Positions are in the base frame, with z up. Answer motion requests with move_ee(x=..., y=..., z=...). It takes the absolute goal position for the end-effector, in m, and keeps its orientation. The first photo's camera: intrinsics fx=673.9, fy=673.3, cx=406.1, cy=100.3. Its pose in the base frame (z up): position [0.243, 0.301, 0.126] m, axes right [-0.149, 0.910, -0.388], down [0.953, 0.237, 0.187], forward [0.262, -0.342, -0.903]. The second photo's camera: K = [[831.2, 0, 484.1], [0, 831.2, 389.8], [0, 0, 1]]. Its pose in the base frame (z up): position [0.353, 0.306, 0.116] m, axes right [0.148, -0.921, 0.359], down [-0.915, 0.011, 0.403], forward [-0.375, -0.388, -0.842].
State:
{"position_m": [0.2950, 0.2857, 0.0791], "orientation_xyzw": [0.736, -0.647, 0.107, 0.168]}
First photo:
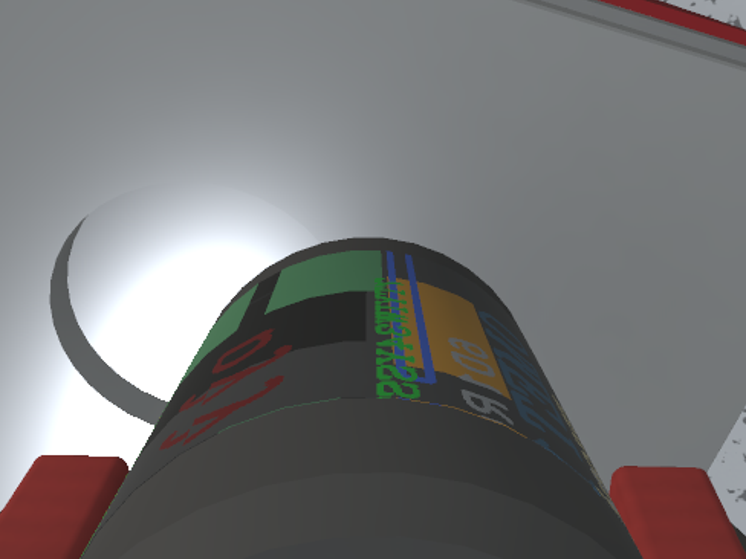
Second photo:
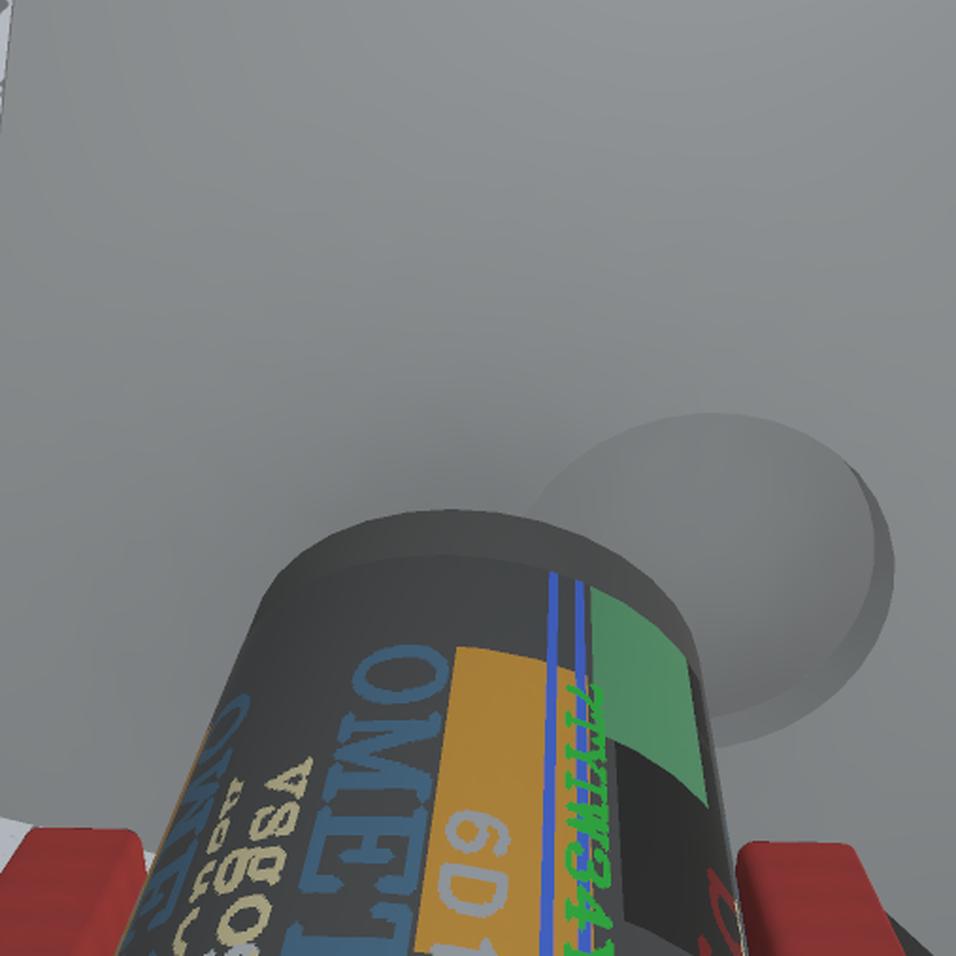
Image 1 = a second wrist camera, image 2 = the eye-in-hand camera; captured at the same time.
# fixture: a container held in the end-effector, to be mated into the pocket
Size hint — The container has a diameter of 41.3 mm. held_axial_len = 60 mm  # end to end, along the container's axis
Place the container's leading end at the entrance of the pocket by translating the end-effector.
move_ee(x=0.2967, y=0.2581, z=0.0757)
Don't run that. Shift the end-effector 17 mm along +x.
move_ee(x=0.3120, y=0.2857, z=0.0791)
